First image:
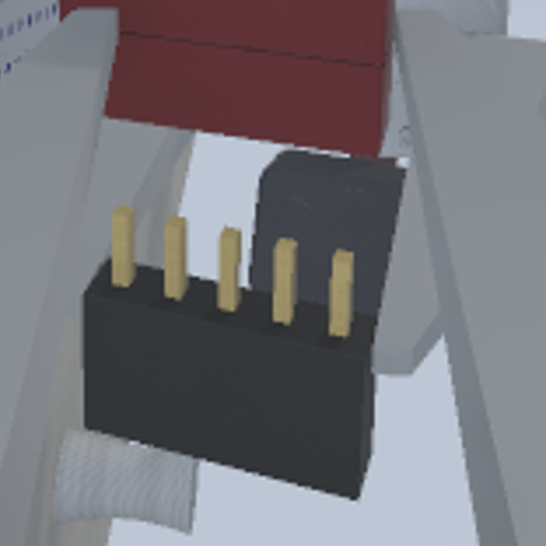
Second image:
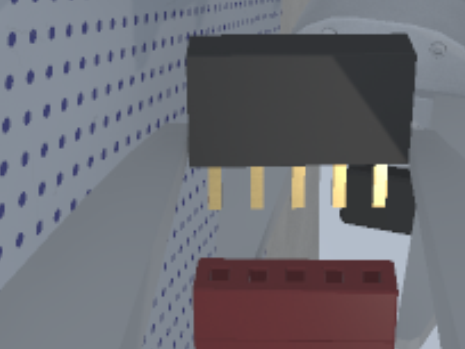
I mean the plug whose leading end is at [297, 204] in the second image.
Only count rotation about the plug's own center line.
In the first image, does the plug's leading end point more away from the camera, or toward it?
Toward

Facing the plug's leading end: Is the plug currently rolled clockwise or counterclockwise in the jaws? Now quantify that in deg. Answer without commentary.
Clockwise, 4 degrees

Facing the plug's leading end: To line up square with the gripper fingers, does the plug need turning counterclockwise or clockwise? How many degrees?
Counterclockwise, 4 degrees
